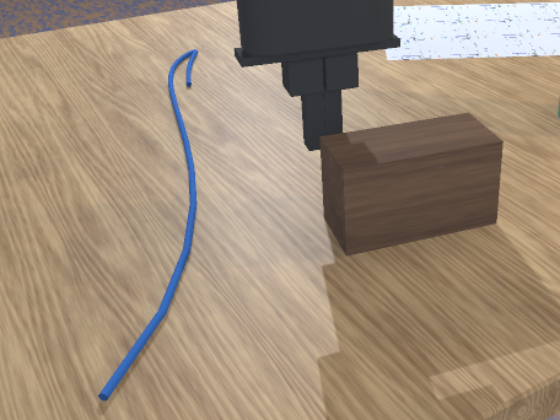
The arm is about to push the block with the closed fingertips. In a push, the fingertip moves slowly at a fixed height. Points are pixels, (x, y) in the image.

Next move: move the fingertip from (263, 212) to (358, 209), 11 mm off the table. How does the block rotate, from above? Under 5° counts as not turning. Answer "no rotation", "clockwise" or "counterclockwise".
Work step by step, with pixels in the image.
In the image, it goes mostly right.
The center of mass is at (410, 181). Projected to the push's height, it's at (409, 207).
The push's line passes through the center of mass.
Pushing right, through the center of mass, slides it with almost no turn.
Answer: no rotation
